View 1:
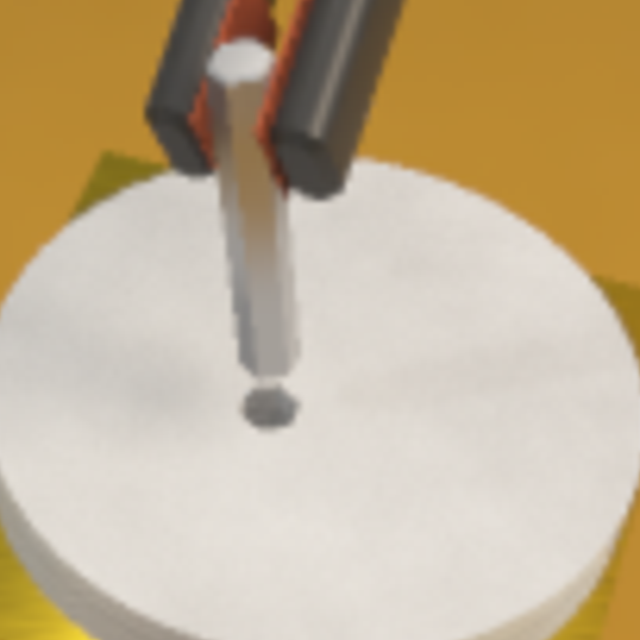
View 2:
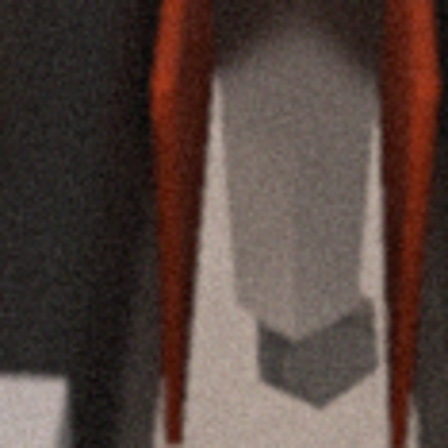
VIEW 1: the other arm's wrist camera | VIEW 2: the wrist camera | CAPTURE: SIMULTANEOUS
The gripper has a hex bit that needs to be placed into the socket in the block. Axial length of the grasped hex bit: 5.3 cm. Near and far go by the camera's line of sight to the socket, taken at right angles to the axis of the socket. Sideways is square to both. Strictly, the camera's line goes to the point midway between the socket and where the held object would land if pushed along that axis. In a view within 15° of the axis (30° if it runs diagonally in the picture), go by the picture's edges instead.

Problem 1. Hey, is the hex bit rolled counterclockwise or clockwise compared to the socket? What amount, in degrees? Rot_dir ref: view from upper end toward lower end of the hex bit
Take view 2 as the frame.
Clockwise, 5 deg

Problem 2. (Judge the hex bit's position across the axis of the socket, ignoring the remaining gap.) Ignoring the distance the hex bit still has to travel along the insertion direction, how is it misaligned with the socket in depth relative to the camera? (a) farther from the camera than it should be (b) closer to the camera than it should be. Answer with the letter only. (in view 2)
a

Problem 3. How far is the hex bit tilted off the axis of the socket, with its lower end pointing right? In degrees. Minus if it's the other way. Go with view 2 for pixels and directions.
-9

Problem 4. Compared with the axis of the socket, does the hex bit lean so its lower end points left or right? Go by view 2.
Left
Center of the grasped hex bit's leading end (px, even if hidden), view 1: (270, 362)
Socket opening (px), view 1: (268, 407)
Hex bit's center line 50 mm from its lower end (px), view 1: (241, 76)
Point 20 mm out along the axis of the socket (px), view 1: (280, 312)
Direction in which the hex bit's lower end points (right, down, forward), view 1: [0.13, 0.54, 0.83]
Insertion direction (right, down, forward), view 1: [-0.02, 0.51, 0.86]
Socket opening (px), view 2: (316, 339)
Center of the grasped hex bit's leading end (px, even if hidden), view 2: (297, 276)
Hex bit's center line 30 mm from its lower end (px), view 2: (299, 60)
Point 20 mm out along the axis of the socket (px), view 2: (268, 237)
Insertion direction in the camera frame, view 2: [0.17, 0.53, 0.83]
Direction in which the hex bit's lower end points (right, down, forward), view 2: [0.01, 0.55, 0.83]
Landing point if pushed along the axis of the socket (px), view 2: (320, 327)
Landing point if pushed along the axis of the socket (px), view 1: (264, 410)
